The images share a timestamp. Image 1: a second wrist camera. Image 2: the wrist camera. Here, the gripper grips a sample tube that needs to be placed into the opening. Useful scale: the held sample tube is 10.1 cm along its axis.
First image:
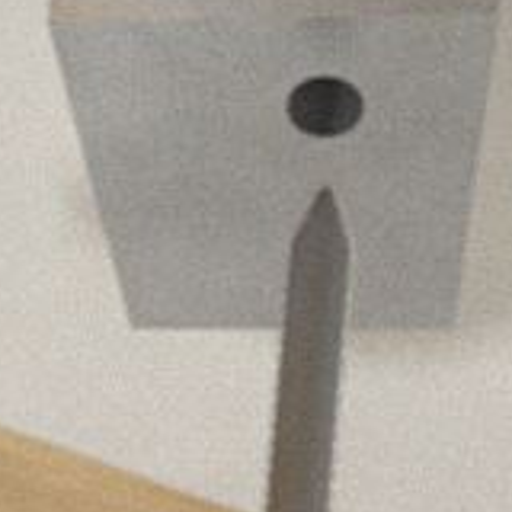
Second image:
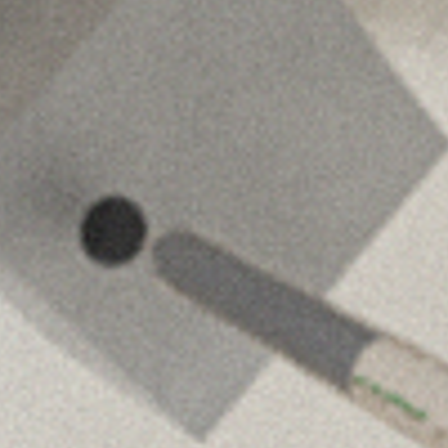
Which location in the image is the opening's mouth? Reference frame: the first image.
[324, 107]
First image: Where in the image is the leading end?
[325, 187]
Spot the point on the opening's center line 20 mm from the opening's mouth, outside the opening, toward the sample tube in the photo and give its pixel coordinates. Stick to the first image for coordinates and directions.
[319, 261]
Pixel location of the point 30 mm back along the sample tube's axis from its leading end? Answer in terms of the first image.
[304, 422]
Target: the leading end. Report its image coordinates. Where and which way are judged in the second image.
[150, 242]
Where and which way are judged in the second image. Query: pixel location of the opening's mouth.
[113, 231]
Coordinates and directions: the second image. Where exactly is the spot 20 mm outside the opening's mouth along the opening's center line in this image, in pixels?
[187, 269]
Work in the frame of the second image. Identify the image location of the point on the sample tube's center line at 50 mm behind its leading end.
[385, 375]
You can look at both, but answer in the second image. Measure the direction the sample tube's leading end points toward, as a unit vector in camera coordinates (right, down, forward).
[-0.57, -0.39, 0.72]
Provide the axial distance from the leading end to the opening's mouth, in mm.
9.9 mm
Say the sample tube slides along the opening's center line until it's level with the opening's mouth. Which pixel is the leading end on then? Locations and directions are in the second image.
[115, 224]
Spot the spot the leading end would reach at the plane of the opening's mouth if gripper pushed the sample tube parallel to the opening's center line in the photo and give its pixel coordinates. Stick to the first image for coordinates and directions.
[328, 113]
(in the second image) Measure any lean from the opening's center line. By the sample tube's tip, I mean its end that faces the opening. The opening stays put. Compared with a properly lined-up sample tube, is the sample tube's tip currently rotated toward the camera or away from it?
The tip is rotated 2° toward the camera.
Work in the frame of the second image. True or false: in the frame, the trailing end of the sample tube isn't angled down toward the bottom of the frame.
False
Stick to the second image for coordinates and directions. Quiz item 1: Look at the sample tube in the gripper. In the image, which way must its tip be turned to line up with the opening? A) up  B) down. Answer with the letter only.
B
